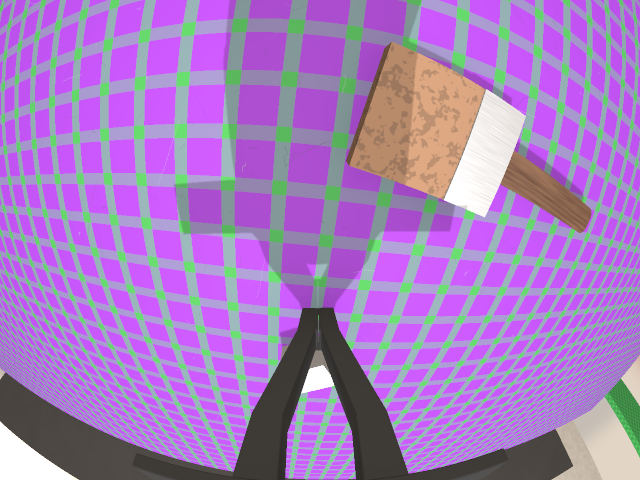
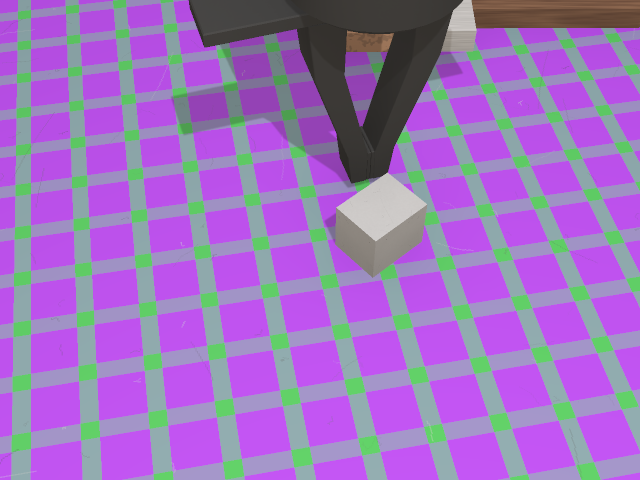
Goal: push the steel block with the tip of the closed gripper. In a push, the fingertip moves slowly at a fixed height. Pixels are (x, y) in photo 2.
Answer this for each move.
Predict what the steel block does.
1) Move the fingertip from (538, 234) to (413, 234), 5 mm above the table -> It slides along with almost no turn.
